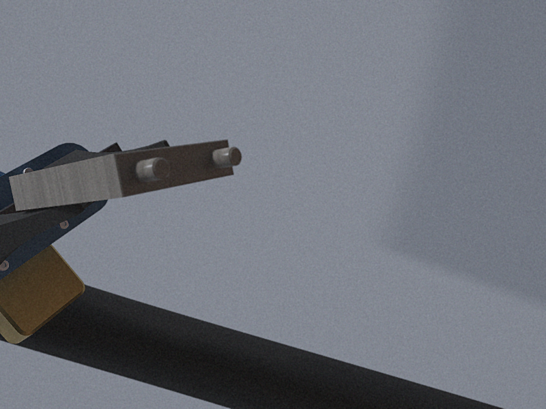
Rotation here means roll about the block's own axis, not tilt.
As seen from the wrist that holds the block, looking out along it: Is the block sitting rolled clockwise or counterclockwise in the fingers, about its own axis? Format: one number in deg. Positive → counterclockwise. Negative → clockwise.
20
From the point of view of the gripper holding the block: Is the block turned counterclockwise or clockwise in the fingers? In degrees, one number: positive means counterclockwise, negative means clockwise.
20
